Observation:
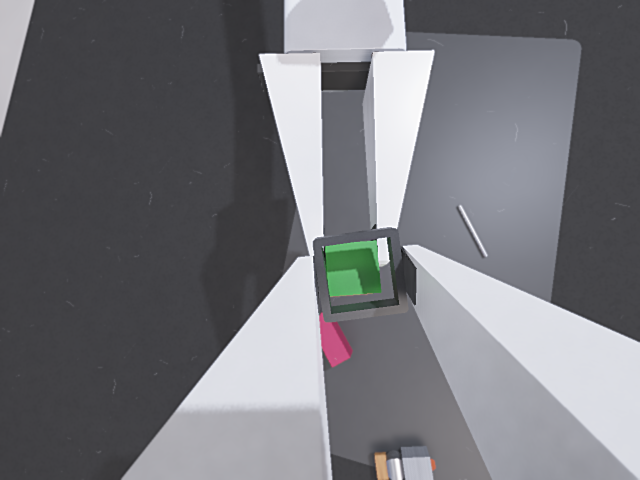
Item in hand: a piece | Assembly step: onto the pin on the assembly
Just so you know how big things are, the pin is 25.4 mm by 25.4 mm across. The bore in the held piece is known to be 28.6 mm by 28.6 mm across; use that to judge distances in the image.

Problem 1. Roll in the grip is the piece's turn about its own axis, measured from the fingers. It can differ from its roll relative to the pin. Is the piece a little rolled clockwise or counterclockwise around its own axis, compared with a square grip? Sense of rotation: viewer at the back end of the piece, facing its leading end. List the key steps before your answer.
Across its leading end, its midline runs from (319, 276) to (398, 265)
Square in the fingers, that would run from (318, 275) to (398, 267)
So it's rolled about 2° counterclockwise
So: counterclockwise
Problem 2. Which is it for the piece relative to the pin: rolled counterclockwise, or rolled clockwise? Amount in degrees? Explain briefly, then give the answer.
Across its leading end, its midline runs from (319, 276) to (398, 265)
Matched to the pin, that would run from (318, 273) to (398, 268)
So it's rolled about 4° counterclockwise
So: counterclockwise, 4°
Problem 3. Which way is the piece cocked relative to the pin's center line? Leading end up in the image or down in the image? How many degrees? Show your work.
Leading end at (358, 271)
10 mm back along its center line: (360, 275)
If it were straight, that would be at (360, 270)
The difference has a component of 5.0 px down in the image
At about 2.4 px/mm, that's 5.0 / 2.4 = 2.1 mm
Its back end leans asin(2.1 / 10) = 12° that way, so its leading end points up in the image
So: up, 12°
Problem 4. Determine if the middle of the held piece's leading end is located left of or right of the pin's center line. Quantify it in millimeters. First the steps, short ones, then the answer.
Leading end at (358, 271), pin at (353, 268)
Gap along the axis ≈ 12.2 mm
Pushed straight on, it lands at (355, 272)
Its miss has a component of 2.5 px right
Scale that way ≈ 2.05 px/mm
Offset = 2.5 / 2.05 = 1.2 mm
So: right, 1.2 mm
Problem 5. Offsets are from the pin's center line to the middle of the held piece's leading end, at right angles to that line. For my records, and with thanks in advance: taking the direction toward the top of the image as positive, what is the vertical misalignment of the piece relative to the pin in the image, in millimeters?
-1.9 mm
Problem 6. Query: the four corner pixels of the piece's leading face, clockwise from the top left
(313, 237), (392, 226), (403, 304), (324, 314)
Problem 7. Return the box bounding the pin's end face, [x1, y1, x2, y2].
[325, 240, 381, 296]
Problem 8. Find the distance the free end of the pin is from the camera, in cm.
16.1 cm
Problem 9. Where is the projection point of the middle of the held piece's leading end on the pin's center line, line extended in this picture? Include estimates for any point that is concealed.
(355, 267)
